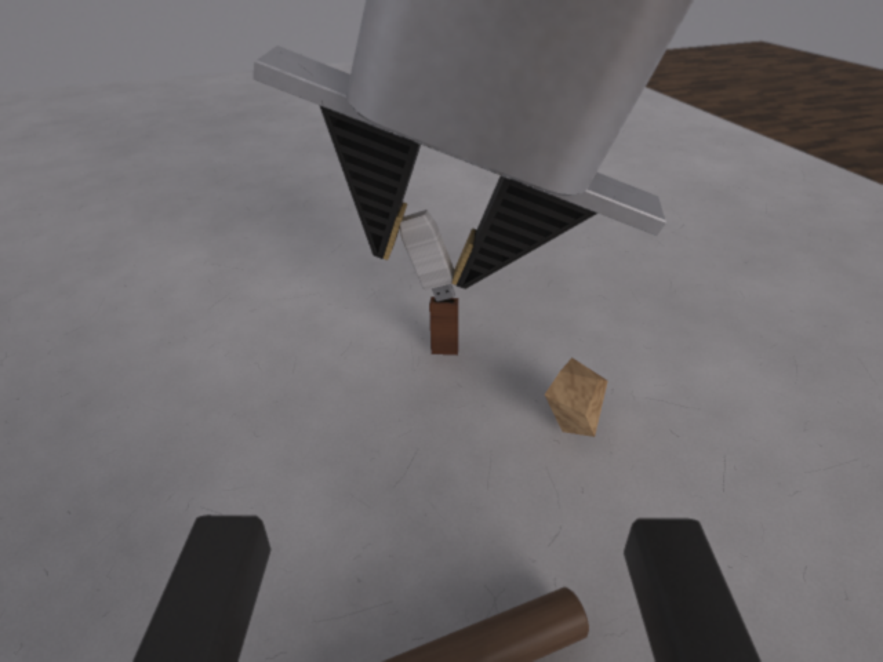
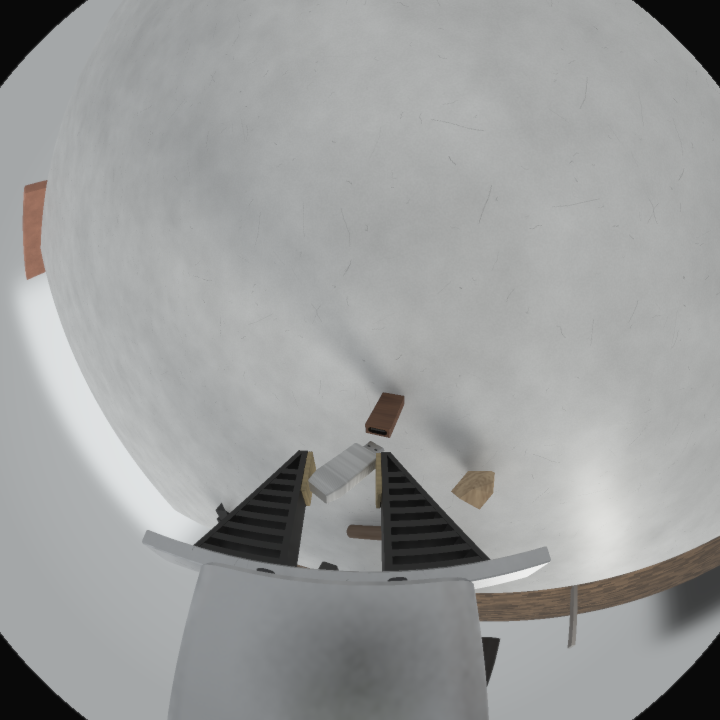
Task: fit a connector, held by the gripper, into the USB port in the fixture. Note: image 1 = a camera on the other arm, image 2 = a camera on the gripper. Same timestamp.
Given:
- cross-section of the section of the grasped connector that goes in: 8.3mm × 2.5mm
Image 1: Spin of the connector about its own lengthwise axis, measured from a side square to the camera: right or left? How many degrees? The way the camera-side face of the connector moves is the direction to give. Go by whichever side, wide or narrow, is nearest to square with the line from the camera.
Can't tell exactly from this view: probably between 32° left and 3° left. A closer look or another angle would help.

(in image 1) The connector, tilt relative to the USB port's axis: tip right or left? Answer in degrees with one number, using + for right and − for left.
+19

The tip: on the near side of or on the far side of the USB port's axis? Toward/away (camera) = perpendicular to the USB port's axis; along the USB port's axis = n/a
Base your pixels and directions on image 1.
near side

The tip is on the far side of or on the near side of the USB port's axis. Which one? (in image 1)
near side

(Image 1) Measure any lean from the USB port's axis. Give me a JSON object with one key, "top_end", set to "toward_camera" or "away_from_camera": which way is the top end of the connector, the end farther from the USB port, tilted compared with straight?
{"top_end": "away_from_camera"}

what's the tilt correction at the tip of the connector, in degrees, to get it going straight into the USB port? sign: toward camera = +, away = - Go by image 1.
-7°

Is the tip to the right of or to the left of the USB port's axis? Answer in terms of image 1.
right

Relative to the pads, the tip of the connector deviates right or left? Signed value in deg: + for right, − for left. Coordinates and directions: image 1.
+40
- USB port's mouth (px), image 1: [444, 300]
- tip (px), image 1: [446, 298]
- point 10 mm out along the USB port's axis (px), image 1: [443, 279]
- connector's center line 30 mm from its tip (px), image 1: [418, 228]
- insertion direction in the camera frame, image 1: [0.02, 0.80, 0.60]
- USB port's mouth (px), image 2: [377, 431]
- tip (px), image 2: [377, 446]
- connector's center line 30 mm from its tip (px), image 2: [326, 484]
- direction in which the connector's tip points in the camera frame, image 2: [0.66, -0.30, 0.69]
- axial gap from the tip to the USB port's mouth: 4.4 mm
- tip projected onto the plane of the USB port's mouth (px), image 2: [380, 439]
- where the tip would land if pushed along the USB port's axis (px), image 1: [446, 307]
